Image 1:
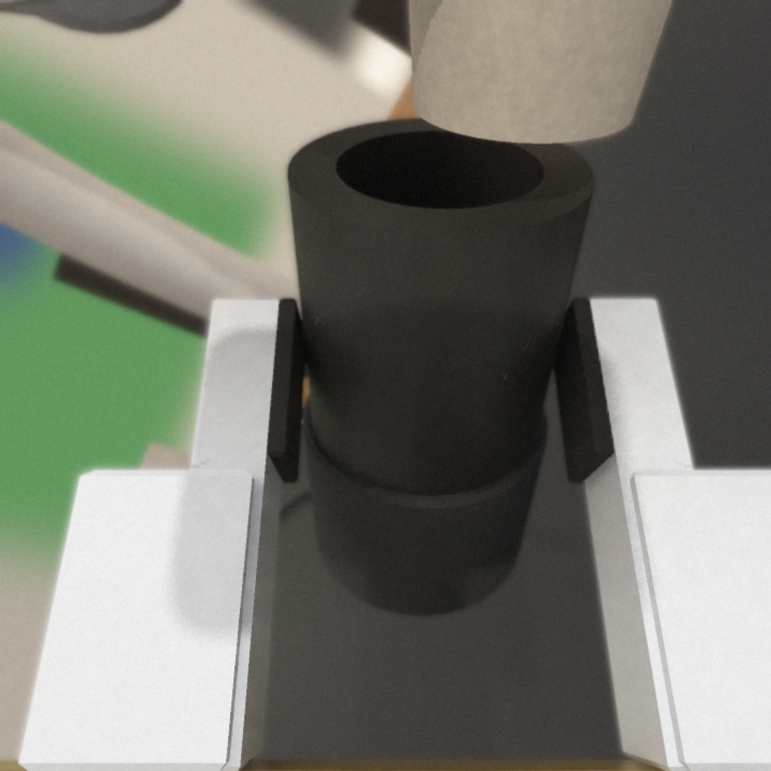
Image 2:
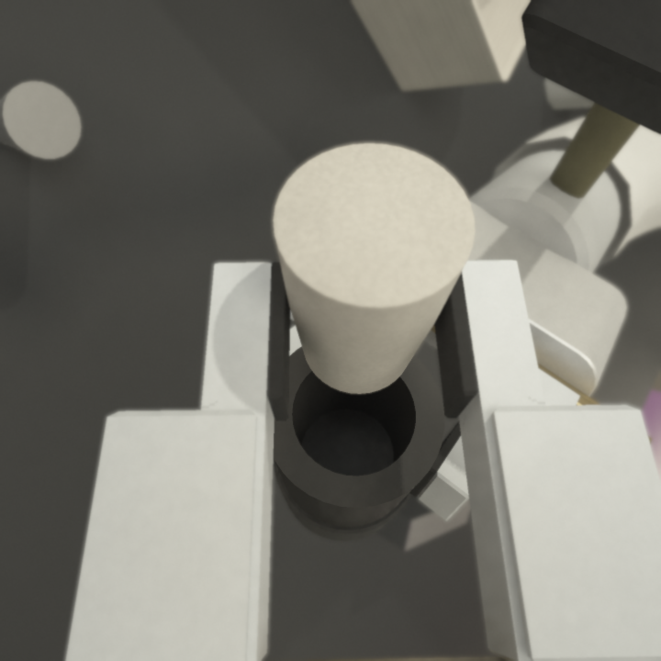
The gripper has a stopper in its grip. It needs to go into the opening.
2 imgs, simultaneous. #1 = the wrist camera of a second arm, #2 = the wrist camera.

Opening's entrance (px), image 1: (438, 164)
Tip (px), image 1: (520, 106)
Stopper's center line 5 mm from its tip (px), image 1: (528, 46)
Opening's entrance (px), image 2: (354, 412)
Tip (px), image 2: (357, 341)
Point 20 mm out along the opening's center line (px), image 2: (360, 375)
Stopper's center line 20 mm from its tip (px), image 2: (364, 286)
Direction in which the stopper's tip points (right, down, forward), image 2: [0.00, 0.43, 0.90]
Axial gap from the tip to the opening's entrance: 8.7 mm
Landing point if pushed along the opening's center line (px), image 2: (354, 359)
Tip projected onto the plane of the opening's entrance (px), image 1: (508, 196)
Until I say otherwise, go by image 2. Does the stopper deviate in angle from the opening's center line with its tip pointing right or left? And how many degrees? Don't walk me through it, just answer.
0 deg
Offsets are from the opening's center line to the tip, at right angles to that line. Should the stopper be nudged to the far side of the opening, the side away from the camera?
No
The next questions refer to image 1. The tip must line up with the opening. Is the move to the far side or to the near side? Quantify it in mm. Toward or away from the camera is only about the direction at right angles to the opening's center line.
7.7 mm to the far side
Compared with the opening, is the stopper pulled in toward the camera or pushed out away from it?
Pulled in
